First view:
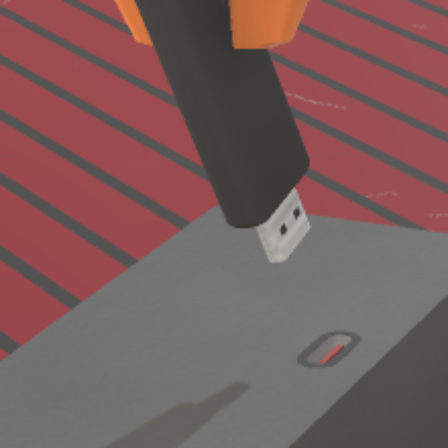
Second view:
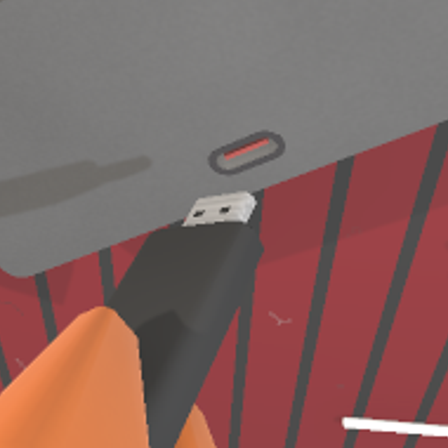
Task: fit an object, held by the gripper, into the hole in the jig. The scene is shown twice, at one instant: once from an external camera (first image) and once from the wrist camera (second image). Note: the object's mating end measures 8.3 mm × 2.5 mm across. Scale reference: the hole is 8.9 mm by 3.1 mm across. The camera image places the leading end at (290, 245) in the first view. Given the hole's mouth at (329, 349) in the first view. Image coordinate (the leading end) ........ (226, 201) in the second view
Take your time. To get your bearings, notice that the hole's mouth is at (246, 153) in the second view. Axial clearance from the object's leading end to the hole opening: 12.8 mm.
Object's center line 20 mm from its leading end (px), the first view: (231, 98)
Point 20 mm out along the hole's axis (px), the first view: (321, 192)
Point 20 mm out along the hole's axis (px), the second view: (241, 270)
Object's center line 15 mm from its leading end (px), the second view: (178, 291)
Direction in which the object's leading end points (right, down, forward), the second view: [0.42, -0.62, 0.67]
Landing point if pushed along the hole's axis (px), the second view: (230, 131)
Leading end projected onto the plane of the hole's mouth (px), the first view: (296, 343)
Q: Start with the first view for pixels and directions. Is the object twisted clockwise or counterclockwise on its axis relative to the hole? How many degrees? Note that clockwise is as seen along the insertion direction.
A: 3 degrees clockwise
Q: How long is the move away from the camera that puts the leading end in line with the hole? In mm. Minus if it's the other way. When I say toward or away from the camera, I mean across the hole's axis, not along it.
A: -2.2
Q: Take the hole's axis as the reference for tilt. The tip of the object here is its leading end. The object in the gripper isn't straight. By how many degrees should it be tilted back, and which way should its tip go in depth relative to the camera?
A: 7°, tip toward the camera
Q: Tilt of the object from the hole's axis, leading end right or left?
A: Right
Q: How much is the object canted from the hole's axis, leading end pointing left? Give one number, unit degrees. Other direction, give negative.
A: -16
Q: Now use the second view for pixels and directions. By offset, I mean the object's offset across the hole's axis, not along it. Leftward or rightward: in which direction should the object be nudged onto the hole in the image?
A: Rightward
